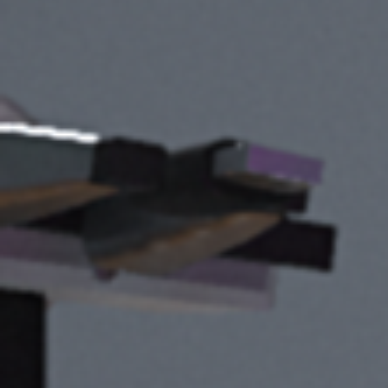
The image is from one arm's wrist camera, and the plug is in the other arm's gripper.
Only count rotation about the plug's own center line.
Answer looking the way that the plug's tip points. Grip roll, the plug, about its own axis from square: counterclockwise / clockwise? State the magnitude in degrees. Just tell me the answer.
Counterclockwise, 2°

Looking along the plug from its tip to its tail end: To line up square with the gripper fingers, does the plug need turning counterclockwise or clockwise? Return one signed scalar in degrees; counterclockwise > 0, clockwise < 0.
2

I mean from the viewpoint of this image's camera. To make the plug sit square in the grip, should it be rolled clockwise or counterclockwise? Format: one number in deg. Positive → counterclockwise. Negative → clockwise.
2
